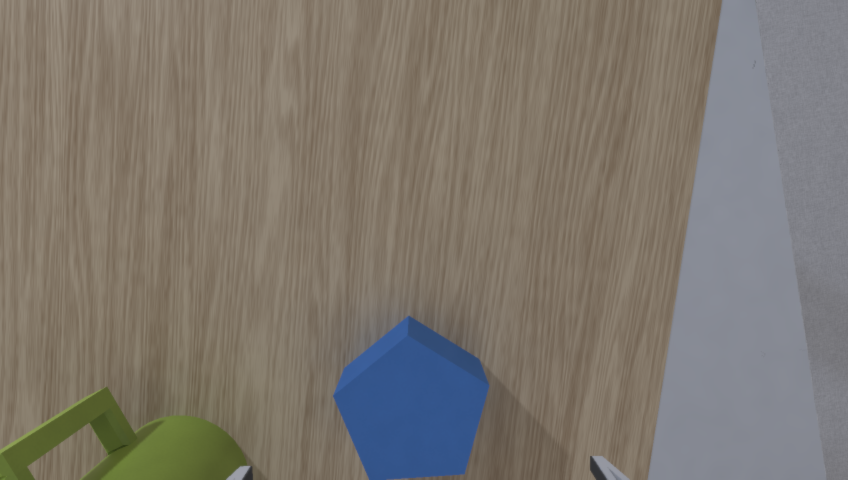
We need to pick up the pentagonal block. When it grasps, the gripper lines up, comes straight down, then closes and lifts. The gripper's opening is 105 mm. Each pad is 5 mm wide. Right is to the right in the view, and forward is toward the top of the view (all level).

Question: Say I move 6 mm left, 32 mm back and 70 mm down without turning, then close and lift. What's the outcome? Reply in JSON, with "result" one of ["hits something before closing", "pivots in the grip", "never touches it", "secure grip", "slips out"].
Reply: {"result": "secure grip"}
